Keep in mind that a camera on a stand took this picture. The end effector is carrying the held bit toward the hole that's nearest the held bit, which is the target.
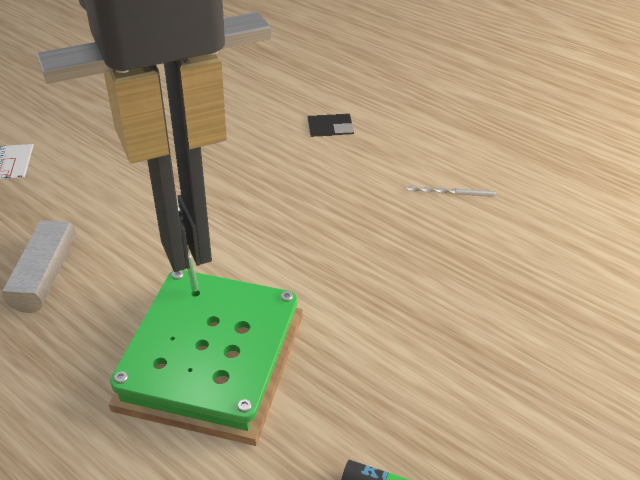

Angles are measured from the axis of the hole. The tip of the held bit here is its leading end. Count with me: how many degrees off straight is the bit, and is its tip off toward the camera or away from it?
2 degrees, away from the camera.
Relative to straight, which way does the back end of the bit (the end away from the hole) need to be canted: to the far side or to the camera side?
Far side
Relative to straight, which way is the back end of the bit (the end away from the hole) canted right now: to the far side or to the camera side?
Camera side
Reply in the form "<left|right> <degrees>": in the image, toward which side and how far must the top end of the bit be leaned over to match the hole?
right 2
